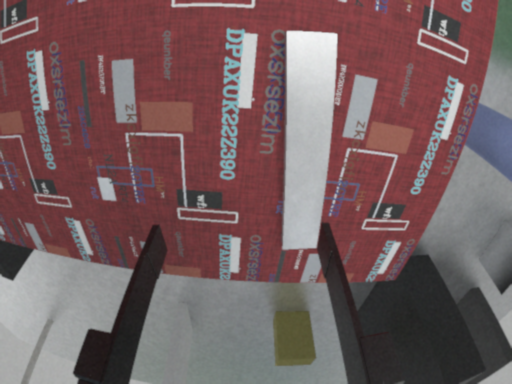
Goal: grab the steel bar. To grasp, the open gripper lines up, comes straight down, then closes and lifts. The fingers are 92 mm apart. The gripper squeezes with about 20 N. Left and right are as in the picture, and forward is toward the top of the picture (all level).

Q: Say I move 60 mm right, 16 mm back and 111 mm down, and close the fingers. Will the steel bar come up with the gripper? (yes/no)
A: yes
